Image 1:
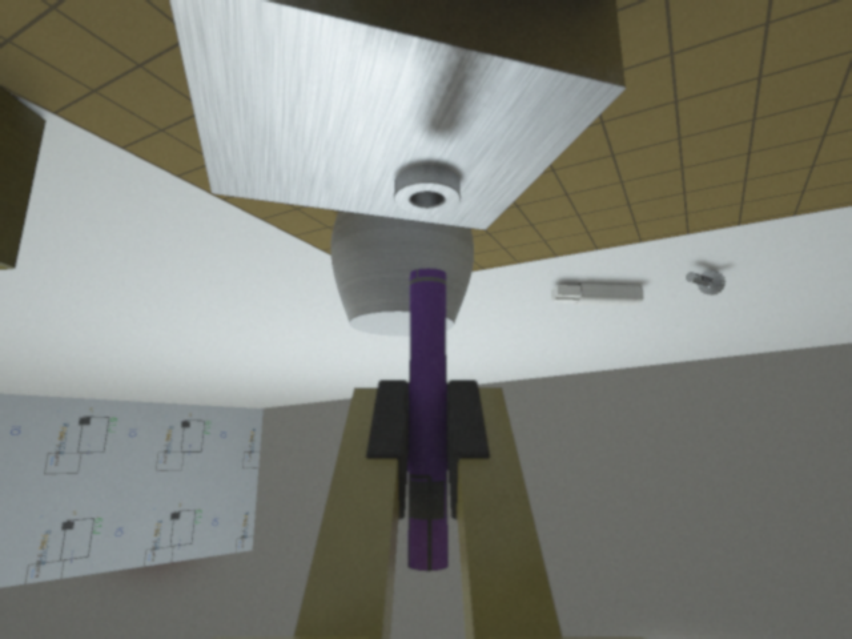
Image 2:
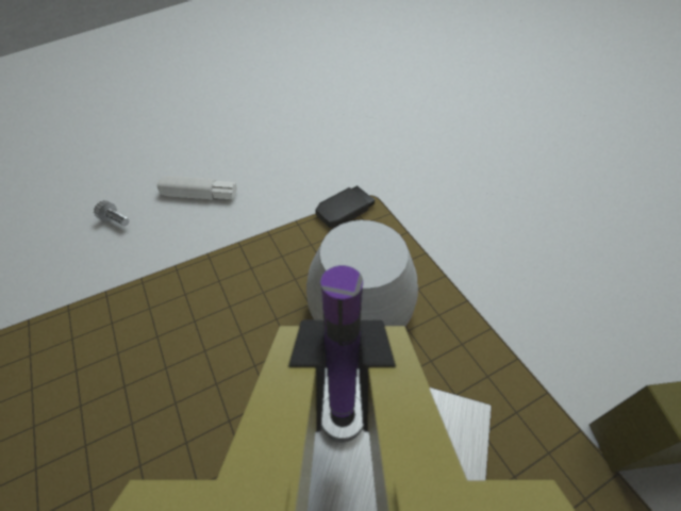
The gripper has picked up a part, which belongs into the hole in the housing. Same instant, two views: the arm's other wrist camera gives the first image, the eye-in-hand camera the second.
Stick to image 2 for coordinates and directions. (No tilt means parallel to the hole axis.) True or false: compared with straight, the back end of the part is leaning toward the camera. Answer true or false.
false

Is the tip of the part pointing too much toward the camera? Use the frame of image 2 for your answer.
Yes

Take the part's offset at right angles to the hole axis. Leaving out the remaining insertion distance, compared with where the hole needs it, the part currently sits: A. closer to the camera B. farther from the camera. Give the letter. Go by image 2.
A

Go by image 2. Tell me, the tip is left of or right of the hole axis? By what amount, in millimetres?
0 mm
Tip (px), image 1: (428, 273)
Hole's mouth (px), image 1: (427, 199)
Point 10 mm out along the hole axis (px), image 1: (427, 231)
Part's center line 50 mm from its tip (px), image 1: (428, 463)
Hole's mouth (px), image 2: (342, 414)
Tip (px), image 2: (342, 403)
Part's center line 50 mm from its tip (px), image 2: (342, 333)
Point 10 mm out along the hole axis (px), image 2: (342, 405)
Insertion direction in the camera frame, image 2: [0.00, 0.64, 0.77]
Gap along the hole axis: 24 mm
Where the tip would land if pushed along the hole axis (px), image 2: (342, 424)
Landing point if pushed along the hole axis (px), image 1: (427, 193)
